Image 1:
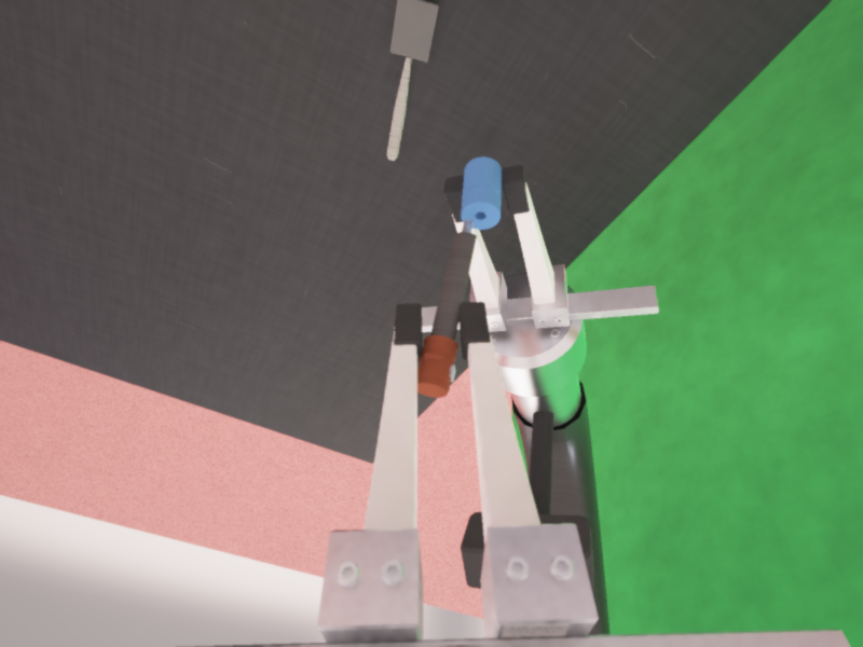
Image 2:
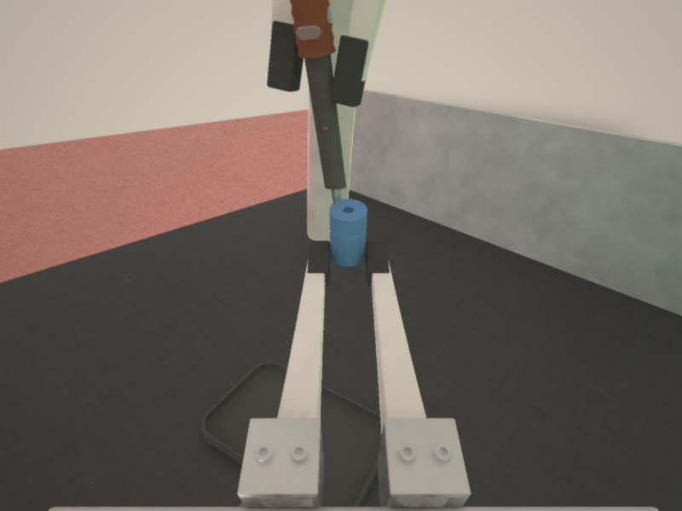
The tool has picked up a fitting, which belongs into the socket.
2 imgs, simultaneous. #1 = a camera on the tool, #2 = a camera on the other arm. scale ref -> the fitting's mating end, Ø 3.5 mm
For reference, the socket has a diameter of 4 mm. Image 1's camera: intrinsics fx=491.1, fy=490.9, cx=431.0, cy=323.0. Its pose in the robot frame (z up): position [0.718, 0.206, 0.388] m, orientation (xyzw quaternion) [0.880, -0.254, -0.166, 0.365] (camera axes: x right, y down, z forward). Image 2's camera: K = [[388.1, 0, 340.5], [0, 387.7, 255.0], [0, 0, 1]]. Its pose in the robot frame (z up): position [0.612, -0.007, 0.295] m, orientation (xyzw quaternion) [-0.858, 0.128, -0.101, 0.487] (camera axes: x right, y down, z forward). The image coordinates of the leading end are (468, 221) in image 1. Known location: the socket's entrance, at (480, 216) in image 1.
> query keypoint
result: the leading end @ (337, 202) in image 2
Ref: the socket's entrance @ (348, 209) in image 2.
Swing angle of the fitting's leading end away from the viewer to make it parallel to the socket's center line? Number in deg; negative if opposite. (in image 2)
2
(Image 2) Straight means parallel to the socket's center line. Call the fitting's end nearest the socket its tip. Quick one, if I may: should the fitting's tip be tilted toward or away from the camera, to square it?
Away
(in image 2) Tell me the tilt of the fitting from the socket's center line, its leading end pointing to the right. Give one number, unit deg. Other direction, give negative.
6
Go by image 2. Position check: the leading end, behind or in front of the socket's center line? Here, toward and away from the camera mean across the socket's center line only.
behind
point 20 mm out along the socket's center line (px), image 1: (478, 259)
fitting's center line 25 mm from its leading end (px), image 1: (456, 276)
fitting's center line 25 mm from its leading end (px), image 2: (328, 139)
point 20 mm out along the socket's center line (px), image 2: (349, 162)
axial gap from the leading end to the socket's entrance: 3 mm
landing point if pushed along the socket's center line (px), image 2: (337, 208)
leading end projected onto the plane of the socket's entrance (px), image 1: (469, 216)
